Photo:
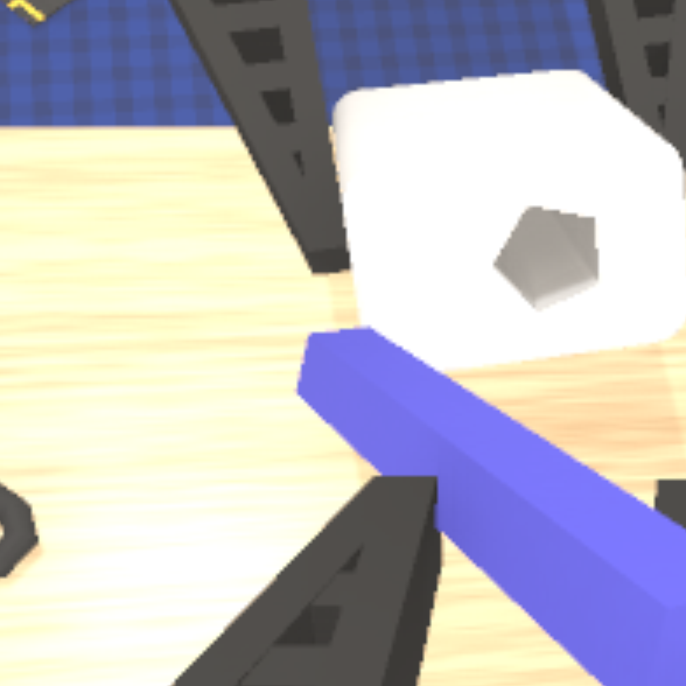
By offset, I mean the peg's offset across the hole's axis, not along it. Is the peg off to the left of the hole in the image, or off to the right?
It's off to the left.
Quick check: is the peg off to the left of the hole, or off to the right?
It's off to the left.
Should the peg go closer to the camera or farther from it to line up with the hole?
Closer
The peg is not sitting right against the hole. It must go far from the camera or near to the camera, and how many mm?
Near to the camera, by 4 mm.
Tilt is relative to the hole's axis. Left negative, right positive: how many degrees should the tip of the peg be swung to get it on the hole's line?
15°
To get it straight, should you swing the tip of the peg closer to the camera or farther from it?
closer
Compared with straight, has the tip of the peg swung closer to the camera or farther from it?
farther
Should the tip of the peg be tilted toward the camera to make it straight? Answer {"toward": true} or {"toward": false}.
{"toward": true}
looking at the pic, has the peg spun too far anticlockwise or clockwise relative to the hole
anticlockwise
